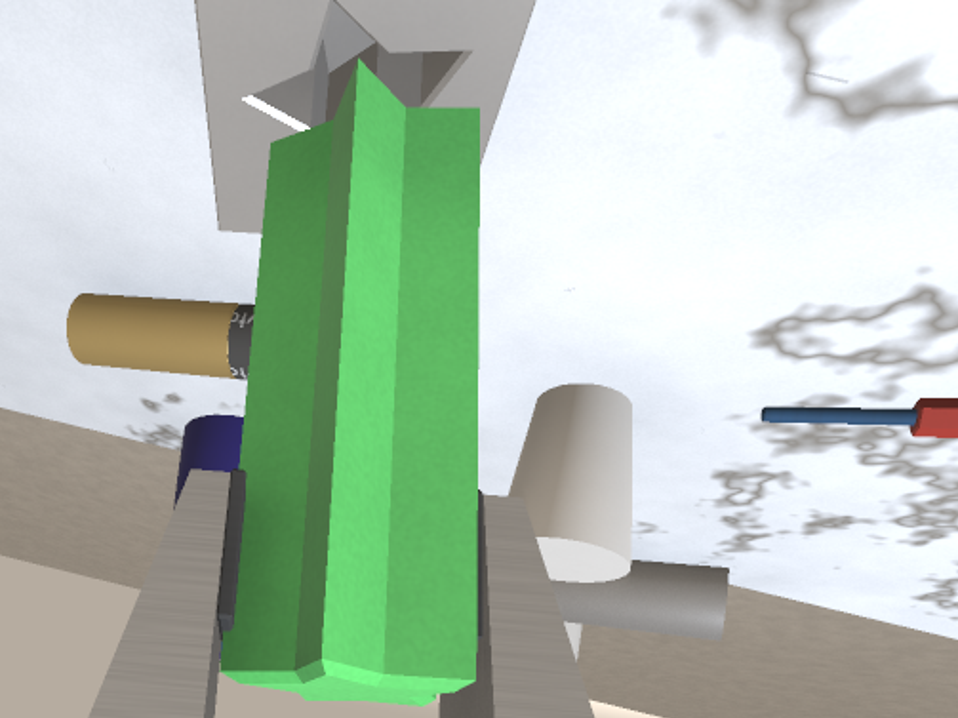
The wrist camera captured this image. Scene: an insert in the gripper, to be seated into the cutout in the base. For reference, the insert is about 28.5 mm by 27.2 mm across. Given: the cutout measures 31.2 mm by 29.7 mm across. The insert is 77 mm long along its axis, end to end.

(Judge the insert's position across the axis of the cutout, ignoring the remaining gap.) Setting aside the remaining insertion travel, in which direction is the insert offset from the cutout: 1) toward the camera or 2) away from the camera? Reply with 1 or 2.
1
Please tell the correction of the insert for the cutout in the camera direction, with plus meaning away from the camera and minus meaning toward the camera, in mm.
+3.8 mm
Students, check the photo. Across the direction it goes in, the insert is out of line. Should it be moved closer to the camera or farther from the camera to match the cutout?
Farther
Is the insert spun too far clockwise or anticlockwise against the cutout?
clockwise
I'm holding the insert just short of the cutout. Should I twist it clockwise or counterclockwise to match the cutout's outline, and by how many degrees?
Counterclockwise, 2 degrees.
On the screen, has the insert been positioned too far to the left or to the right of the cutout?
It has been positioned too far to the right.
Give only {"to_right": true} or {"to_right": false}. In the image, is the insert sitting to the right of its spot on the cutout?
{"to_right": true}
